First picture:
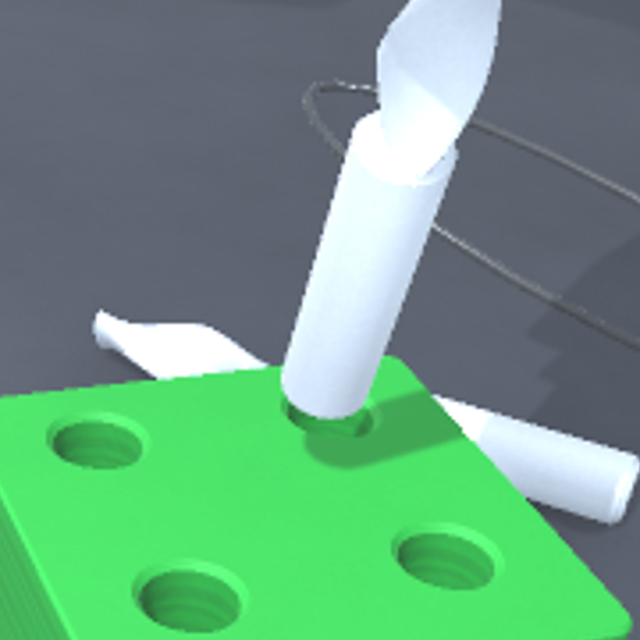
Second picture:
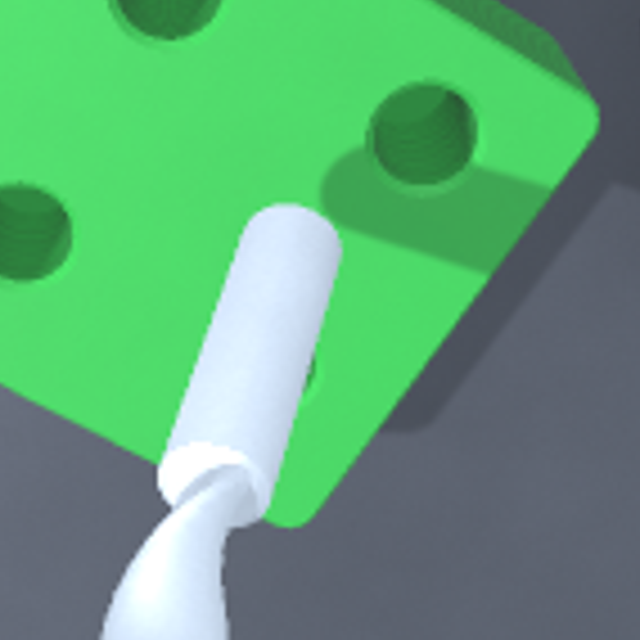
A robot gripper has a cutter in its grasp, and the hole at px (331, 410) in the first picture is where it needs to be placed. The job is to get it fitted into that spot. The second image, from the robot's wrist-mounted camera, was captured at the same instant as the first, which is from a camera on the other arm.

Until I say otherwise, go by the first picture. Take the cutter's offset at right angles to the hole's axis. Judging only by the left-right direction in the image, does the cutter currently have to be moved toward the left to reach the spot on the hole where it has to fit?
No

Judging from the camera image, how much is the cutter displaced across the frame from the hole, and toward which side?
2 mm toward the left

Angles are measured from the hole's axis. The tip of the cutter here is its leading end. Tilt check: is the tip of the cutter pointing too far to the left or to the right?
left

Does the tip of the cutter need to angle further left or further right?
Further right

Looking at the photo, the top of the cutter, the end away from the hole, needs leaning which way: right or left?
left

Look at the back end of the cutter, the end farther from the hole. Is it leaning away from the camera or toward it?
Toward it

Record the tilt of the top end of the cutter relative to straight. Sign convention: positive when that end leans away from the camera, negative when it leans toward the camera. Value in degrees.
-19.5°

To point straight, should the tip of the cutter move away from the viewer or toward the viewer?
toward

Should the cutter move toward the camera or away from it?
away
